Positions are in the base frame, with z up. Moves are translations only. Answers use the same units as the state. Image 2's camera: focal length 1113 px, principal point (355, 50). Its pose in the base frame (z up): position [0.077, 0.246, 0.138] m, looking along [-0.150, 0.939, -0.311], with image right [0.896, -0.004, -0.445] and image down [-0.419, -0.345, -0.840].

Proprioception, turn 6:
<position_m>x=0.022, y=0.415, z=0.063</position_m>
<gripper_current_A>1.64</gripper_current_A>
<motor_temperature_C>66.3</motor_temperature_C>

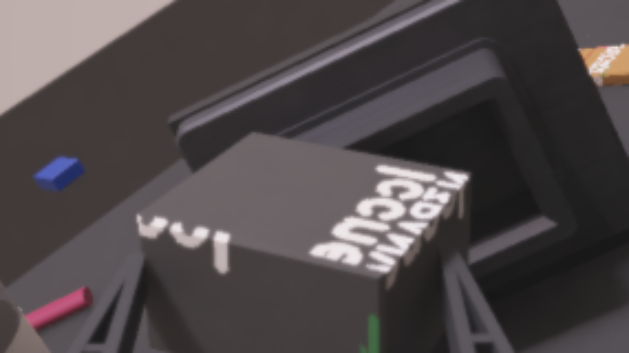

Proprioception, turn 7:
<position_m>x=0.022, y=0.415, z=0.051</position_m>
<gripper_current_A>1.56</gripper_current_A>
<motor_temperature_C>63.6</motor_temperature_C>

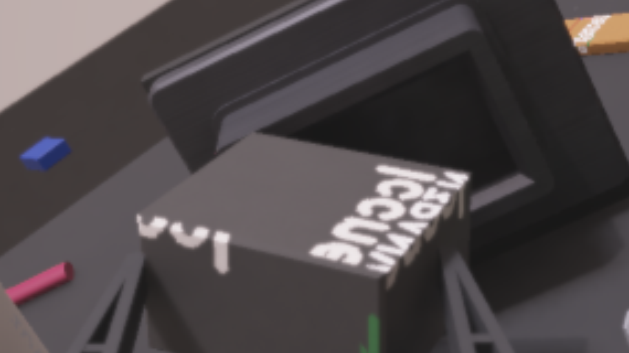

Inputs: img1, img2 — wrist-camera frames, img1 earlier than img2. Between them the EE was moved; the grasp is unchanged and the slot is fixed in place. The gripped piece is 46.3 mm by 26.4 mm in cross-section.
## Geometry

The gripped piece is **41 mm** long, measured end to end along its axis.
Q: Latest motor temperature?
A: 63.6 C
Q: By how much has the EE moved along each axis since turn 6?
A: x=0.000, y=0.000, z=-0.012
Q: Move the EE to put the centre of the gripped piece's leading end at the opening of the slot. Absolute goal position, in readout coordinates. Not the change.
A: x=0.028, y=0.427, z=0.051
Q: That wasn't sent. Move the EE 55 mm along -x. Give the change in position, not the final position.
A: x=-0.055, y=0.000, z=0.000
